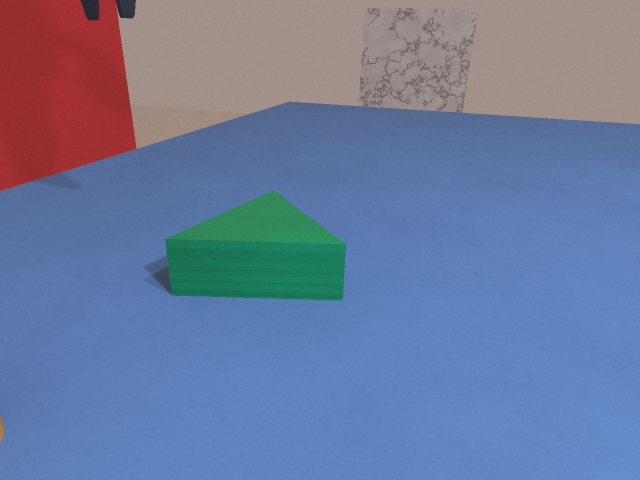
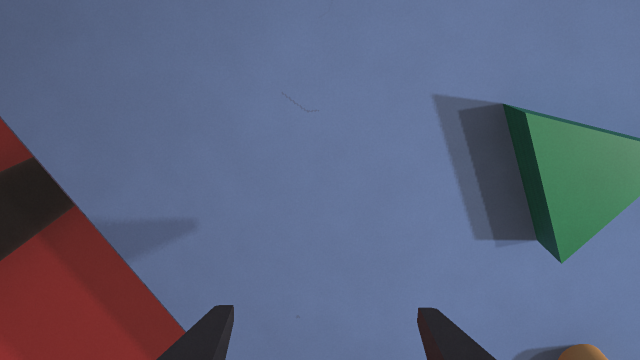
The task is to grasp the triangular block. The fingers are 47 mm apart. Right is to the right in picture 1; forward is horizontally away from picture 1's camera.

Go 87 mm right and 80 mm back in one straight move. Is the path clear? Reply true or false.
true
